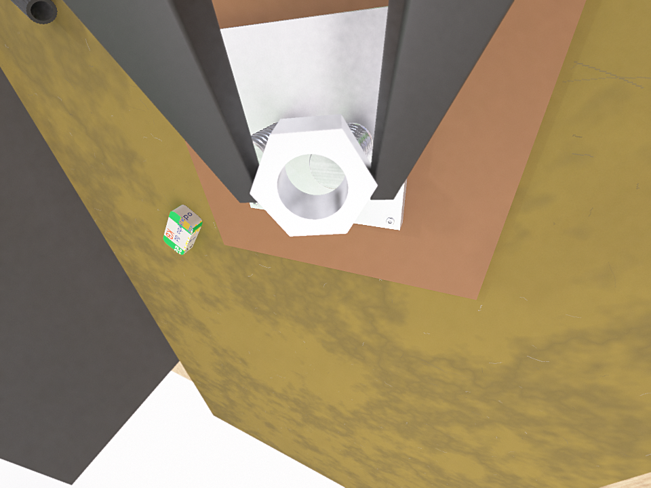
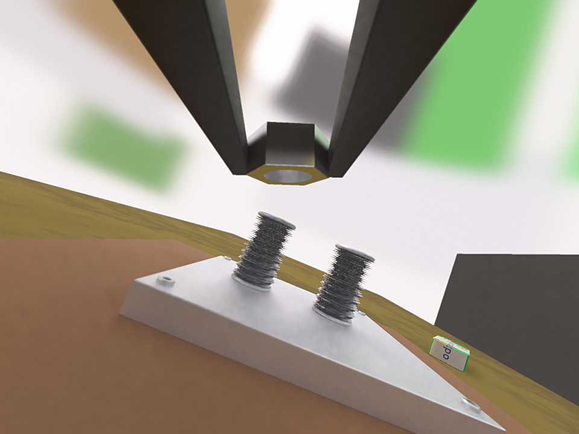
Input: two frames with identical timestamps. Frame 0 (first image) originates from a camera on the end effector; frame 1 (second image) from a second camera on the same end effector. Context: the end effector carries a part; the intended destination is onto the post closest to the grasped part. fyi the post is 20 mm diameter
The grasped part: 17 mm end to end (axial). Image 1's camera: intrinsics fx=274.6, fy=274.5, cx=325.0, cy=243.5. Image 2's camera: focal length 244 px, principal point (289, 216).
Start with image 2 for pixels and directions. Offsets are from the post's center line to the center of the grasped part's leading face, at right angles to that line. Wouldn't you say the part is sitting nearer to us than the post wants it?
Yes
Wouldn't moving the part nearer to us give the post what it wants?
No
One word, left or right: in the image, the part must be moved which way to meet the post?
right
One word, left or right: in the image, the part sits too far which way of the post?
left
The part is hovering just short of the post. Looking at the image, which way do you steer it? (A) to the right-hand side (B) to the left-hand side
A
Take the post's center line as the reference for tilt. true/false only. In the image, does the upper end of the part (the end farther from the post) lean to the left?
true
